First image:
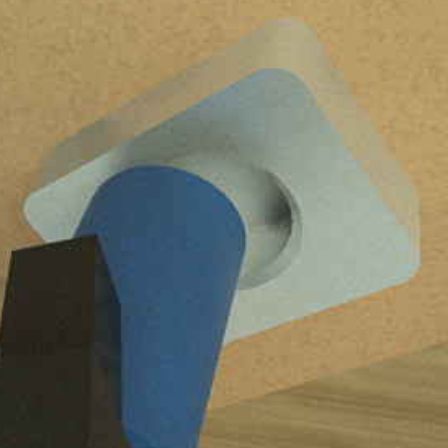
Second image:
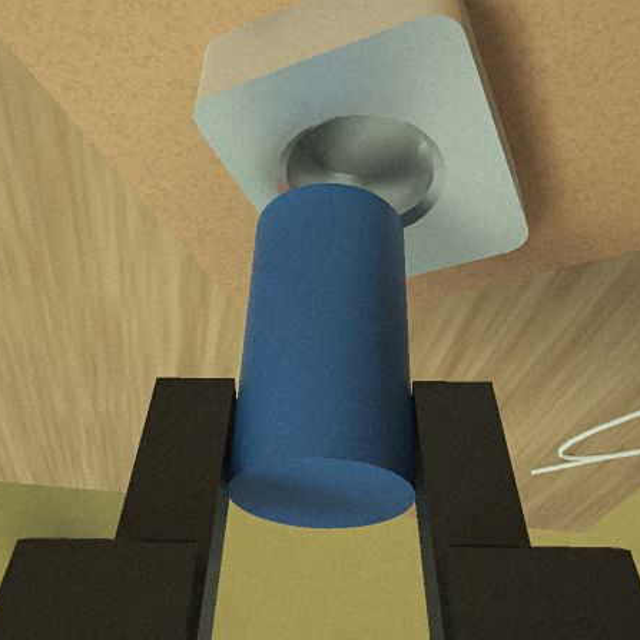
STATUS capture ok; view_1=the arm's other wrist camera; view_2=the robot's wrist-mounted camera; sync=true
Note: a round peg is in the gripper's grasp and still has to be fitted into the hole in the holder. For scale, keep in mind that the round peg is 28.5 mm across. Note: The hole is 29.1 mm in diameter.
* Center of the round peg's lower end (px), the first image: (164, 233)
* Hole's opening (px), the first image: (210, 225)
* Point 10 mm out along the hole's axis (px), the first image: (201, 260)
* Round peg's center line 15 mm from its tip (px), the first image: (144, 289)
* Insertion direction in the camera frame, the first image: [0.26, -0.64, 0.72]
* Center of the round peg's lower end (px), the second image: (329, 235)
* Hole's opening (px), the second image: (360, 180)
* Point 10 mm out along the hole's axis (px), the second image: (361, 218)
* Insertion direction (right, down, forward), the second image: [0.03, -0.79, 0.61]
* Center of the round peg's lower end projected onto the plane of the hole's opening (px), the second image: (330, 201)
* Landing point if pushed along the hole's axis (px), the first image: (174, 202)
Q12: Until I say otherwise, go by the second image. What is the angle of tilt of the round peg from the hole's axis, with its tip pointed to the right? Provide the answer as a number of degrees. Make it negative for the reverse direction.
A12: 1
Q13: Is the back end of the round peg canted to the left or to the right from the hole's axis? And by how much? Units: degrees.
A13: 1° left
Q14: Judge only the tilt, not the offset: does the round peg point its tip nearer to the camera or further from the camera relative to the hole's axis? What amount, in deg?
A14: 1° nearer
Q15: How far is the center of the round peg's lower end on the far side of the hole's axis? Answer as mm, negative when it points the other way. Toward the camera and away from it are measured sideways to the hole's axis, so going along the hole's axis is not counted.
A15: 5.5
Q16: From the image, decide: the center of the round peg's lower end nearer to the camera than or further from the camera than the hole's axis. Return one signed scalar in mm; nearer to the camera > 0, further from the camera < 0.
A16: -5.5
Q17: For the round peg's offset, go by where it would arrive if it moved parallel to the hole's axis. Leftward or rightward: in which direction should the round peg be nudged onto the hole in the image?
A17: Rightward
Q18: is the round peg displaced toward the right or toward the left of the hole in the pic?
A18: toward the left
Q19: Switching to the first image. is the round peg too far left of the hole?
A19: yes
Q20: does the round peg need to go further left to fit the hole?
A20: no
